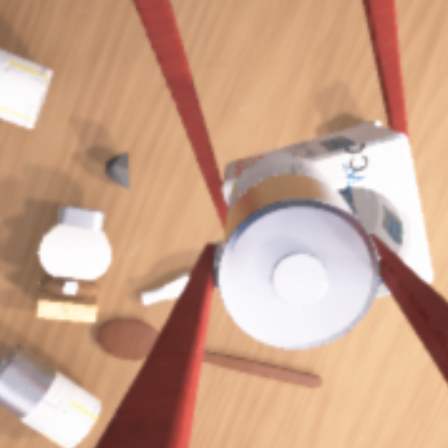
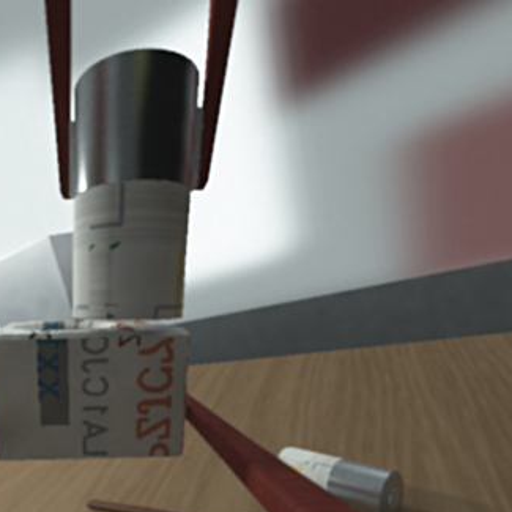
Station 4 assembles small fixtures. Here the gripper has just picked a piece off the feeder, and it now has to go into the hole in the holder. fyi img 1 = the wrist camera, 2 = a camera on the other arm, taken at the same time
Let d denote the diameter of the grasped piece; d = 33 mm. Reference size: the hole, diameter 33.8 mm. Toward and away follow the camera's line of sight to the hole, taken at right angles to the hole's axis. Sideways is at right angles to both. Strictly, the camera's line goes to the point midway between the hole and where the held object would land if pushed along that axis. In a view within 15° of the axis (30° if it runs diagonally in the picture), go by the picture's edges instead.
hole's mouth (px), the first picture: (352, 238)
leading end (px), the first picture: (281, 207)
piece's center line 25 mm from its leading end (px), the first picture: (287, 229)
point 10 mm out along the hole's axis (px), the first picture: (359, 248)
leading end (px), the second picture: (126, 317)
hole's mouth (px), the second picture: (63, 325)
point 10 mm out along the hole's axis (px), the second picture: (62, 297)
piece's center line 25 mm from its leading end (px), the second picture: (129, 231)
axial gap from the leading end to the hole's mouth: 3 mm
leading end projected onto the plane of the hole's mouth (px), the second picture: (126, 327)
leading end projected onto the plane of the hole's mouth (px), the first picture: (281, 204)
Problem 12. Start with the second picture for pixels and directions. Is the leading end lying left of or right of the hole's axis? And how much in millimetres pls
21 mm right
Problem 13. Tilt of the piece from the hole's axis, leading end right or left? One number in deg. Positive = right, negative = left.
-1
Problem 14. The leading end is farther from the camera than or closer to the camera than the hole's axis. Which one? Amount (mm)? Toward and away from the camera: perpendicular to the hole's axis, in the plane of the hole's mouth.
15 mm closer
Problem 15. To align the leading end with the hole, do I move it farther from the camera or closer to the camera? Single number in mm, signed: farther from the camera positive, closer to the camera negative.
15
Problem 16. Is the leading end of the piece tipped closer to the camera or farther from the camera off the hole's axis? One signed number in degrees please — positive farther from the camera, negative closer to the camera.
0
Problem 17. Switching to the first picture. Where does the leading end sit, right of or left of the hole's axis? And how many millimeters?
15 mm left
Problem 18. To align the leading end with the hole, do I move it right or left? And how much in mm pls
15 mm right
